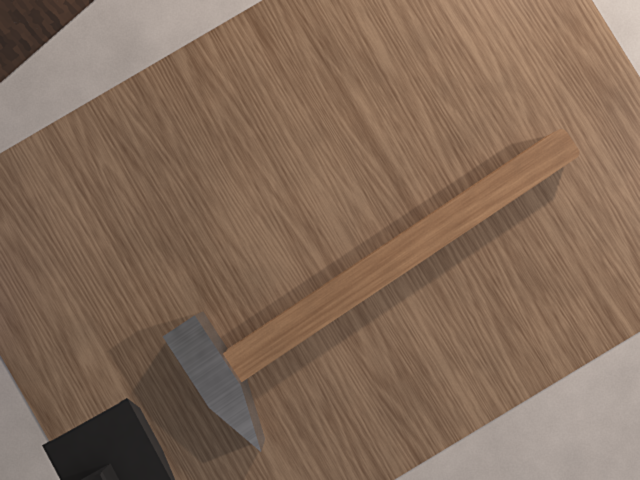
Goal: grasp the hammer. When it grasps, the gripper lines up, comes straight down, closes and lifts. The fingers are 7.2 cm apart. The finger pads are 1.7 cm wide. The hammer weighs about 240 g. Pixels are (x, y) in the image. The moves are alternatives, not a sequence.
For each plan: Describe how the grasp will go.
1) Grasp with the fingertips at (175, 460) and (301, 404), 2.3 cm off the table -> The fingers miss it, and close on air.
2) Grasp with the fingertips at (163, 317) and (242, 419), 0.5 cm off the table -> A finger hits the hammer on the way in.
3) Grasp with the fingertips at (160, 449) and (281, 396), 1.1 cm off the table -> It's held firmly, and lifts cleanly.
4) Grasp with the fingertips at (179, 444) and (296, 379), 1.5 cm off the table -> It's held firmly, and lifts cleanly.
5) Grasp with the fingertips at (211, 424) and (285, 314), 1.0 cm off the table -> A finger hits the hammer on the way in.
